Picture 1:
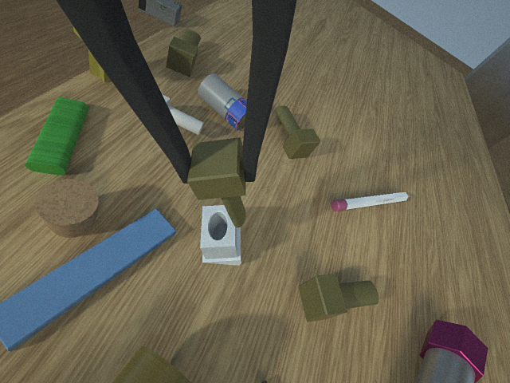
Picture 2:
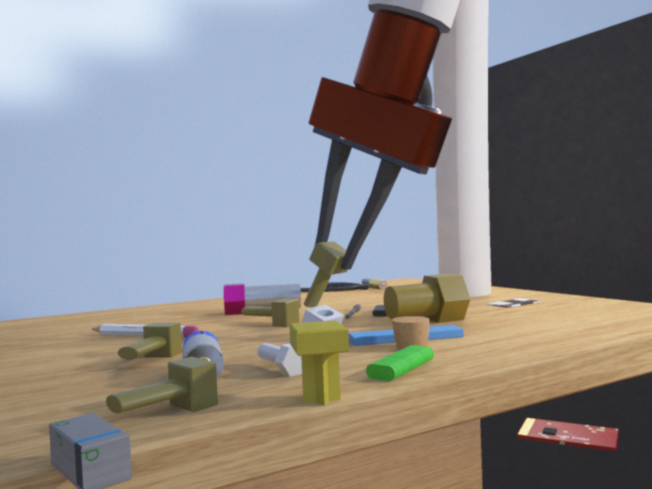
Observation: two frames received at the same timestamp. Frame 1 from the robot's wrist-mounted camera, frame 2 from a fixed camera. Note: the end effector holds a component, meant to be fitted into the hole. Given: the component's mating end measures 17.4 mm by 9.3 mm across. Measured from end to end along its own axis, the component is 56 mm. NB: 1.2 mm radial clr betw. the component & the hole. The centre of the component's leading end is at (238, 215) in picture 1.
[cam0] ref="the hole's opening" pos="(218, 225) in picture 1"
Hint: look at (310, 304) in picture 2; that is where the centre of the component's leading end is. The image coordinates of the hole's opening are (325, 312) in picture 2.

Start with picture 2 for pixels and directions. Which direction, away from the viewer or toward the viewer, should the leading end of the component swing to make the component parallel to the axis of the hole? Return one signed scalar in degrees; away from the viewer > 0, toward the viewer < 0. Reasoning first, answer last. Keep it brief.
If it were straight, the component would be seen about 68° from end-on
It's seen about 63° from end-on
Its tail end leans 68 - 63 = 5° toward the viewer, so its leading end points away from the viewer
=> -5
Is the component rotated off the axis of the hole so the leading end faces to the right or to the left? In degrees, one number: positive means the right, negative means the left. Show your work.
Leading end at (310, 304)
50 mm back along its center line: (332, 255)
If it were straight, that would be at (327, 251)
The difference has a component of 6.3 px to the right
At about 1.2 px/mm, that's 6.3 / 1.2 = 5.2 mm
Its tail end leans asin(5.2 / 50) = 6° that way, so its leading end points to the left
=> -6
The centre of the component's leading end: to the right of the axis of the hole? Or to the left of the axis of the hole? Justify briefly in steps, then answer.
Leading end at (310, 304), hole at (325, 312)
Gap along the axis ≈ 1.8 mm
Pushed straight in, it lands at (310, 306)
Its miss has a component of 16.2 px to the left
Scale that way ≈ 1.16 px/mm
Offset = 16.2 / 1.16 = 14.0 mm
=> Left
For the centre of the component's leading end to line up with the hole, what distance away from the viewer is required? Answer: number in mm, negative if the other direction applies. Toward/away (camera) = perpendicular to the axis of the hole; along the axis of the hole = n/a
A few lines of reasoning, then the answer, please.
Picture 2: leading end at (310, 304), hole at (325, 312)
Picture 1: leading end at (238, 215), hole at (218, 225)
Let g be the gap along the axis, d the offset away from picture 2's camera, and s the offset to the right in picture 2
s ≈ -13.9 mm
In picture 2 it looks 2.6 mm out along the axis: 0.93 g + 0.37 d + 0.01 s = 2.6
In picture 1 it looks 1.9 mm out along the axis: 0.47 g - 0.85 d - 0.24 s = 1.9
Solving: g = 1.9 mm, d = 2.7 mm
=> -2.7
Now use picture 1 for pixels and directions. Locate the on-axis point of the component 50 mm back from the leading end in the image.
(217, 165)
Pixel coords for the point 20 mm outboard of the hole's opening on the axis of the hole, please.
(213, 209)
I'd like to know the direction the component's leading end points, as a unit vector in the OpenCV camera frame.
[0.16, 0.56, 0.81]
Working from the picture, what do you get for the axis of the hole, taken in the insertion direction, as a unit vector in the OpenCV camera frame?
[0.02, 0.56, 0.83]
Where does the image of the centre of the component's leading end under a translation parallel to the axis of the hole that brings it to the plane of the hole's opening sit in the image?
(239, 217)
